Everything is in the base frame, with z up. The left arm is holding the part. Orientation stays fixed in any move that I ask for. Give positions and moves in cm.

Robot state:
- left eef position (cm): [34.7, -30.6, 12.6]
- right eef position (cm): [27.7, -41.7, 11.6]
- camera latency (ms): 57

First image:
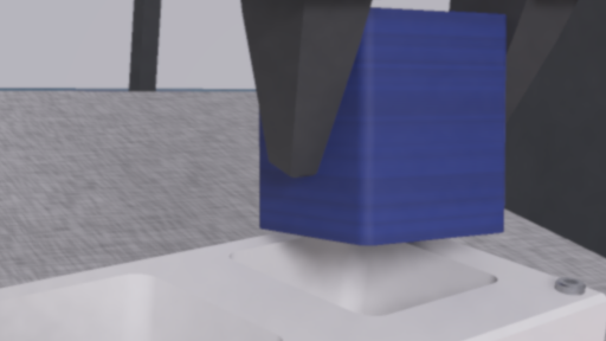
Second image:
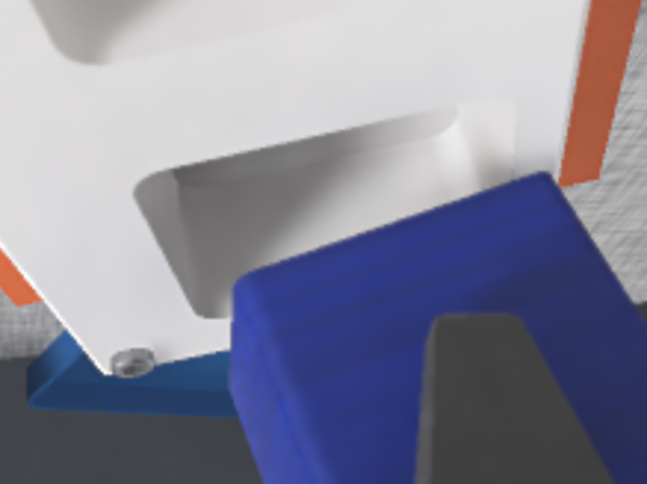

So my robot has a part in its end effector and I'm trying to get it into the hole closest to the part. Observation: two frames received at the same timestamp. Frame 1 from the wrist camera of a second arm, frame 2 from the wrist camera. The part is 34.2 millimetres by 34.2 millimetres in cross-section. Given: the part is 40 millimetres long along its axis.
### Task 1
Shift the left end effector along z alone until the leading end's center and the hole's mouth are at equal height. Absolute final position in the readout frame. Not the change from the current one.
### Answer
[34.7, -30.6, 12.1]

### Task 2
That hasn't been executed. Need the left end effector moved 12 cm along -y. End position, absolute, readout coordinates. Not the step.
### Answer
[34.7, -42.6, 12.6]
